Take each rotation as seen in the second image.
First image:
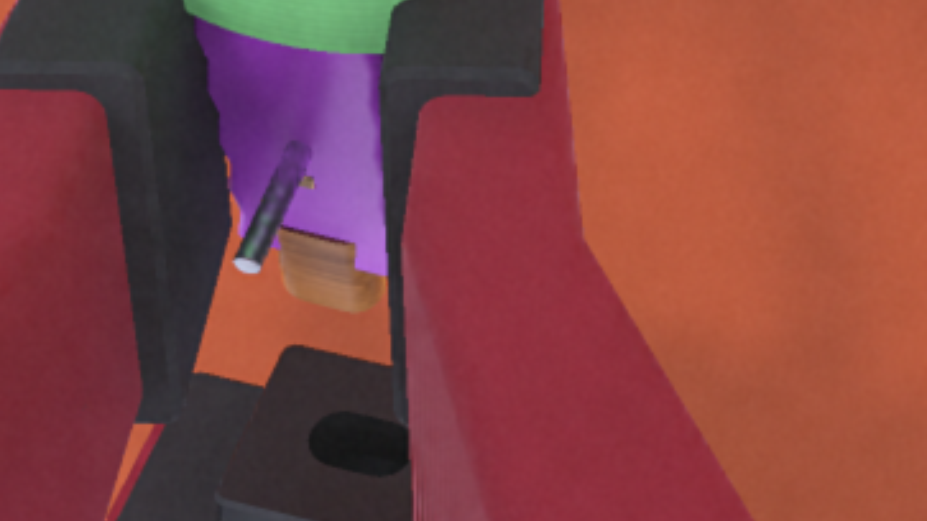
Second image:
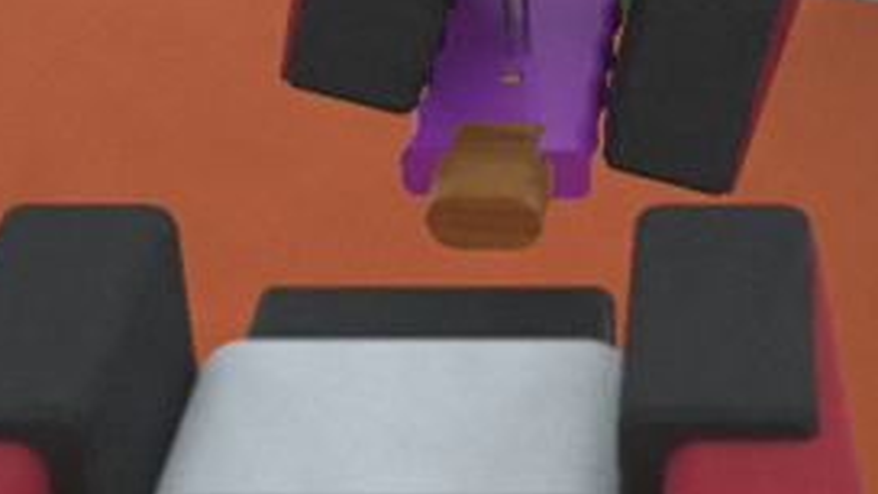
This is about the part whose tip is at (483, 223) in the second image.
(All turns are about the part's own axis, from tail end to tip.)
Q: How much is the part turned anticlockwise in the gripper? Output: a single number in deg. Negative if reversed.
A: 15

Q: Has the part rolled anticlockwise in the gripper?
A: yes
